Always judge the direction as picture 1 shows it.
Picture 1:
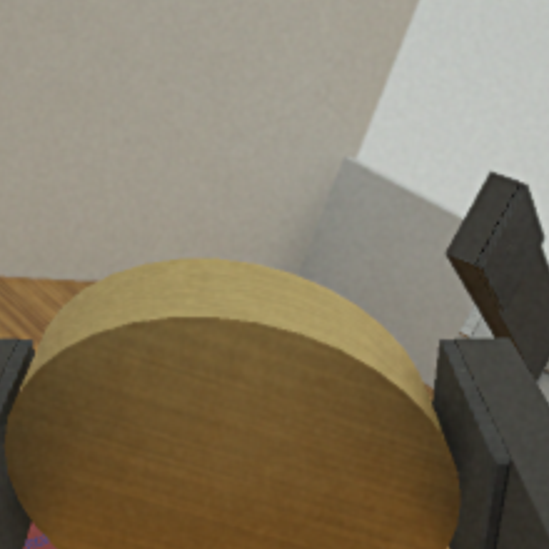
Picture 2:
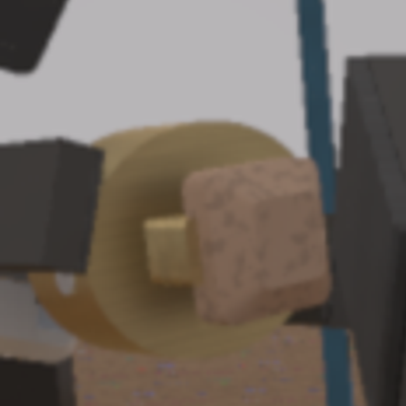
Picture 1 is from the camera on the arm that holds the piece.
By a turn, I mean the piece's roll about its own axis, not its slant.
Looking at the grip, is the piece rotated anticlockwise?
no
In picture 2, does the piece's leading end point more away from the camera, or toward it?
toward
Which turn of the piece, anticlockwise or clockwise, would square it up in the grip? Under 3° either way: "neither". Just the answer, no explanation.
anticlockwise
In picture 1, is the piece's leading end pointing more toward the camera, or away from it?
away
